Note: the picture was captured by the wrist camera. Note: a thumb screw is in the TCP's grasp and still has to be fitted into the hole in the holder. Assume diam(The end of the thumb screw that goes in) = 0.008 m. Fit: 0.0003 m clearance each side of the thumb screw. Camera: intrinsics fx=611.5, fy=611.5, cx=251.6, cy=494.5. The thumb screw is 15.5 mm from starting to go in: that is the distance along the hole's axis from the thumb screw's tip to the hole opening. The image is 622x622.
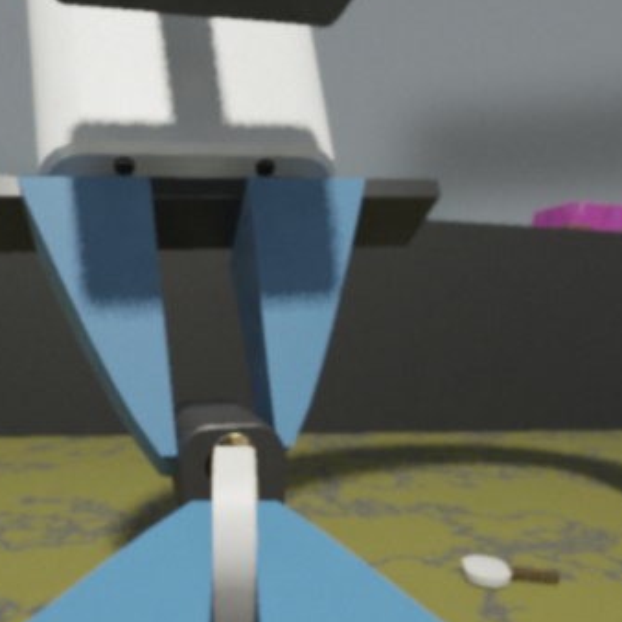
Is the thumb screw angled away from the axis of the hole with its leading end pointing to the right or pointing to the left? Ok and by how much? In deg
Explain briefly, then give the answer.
Leading end at (234,452)
30 mm back along its center line: (234,537)
If it were straight, that would be at (269,495)
The difference has a component of 33.7 px to the left
At about 6.85 px/mm, that's 33.7 / 6.85 = 4.9 mm
Its back end leans asin(4.9 / 30) = 9° that way, so its leading end points to the right
=> 9° right

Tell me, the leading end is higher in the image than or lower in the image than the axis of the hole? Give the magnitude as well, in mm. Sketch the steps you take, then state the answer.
Leading end at (234,452), hole at (224,466)
Gap along the axis ≈ 15.5 mm
Pushed straight in, it lands at (222,437)
Its miss has a component of 29.7 px toward the top of the picture
Scale that way ≈ 4.59 px/mm
Offset = 29.7 / 4.59 = 6.5 mm
=> 6.5 mm higher

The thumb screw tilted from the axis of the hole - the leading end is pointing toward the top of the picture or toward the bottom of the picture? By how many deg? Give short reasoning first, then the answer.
Leading end at (234,452)
30 mm back along its center line: (234,537)
If it were straight, that would be at (269,495)
The difference has a component of 42.8 px toward the bottom of the picture
At about 6.64 px/mm, that's 42.8 / 6.64 = 6.4 mm
Its back end leans asin(6.4 / 30) = 12° that way, so its leading end points toward the top of the picture
=> 12° up

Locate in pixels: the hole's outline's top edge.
(224,447)

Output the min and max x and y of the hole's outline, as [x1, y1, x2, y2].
[205, 447, 244, 486]

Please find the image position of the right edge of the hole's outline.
(244,465)

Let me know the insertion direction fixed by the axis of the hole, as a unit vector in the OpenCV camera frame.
[-0.19, -0.27, 0.94]

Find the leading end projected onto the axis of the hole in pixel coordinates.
(237,485)
